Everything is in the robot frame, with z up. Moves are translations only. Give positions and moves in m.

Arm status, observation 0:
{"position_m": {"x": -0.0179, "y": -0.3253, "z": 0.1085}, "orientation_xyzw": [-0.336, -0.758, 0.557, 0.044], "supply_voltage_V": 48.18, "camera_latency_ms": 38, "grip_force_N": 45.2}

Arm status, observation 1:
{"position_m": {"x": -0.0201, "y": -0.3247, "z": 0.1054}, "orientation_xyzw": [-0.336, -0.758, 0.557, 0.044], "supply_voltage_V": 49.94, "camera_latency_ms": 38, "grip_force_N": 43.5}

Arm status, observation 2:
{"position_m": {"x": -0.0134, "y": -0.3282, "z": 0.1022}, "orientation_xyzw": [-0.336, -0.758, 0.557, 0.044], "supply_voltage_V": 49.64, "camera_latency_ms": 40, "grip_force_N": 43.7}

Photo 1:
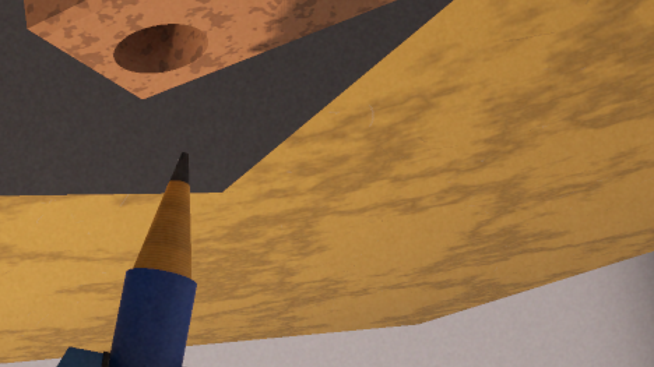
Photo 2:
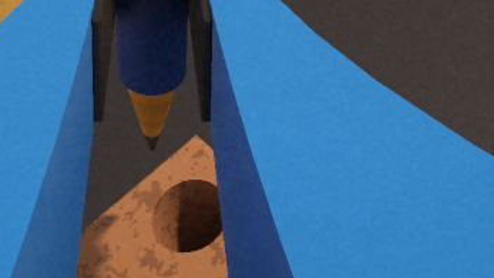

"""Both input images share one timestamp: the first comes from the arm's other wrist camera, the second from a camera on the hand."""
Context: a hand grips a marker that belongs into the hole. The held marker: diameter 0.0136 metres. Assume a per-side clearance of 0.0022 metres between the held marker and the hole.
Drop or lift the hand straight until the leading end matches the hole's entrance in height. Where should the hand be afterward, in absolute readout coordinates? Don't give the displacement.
{"x": -0.0134, "y": -0.3282, "z": 0.0838}
